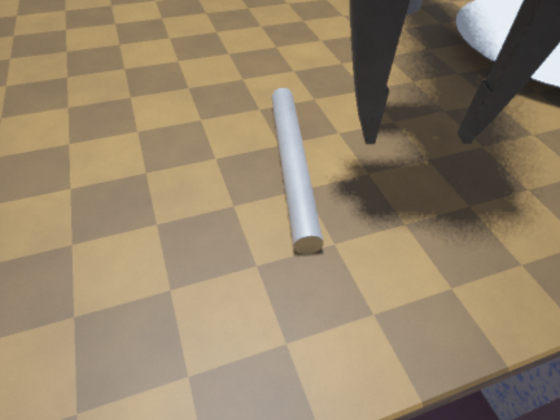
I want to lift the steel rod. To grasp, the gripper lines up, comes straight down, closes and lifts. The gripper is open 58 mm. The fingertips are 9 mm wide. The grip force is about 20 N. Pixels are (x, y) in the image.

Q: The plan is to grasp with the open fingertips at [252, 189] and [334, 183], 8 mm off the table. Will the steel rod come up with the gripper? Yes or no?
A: Yes
